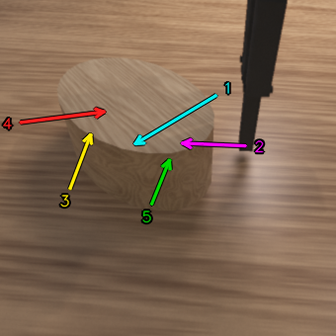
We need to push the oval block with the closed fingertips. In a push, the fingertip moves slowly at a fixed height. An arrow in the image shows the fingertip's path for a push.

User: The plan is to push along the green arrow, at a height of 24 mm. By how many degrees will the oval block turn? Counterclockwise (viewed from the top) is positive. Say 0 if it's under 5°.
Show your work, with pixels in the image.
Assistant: The push goes from (151, 204) to (169, 160).
In the image, it goes mostly up.
The center of mass is at (136, 124).
The push's line passes right of the center of mass.
Pushing up, right of the center of mass, turns it counterclockwise.
Answer: 10
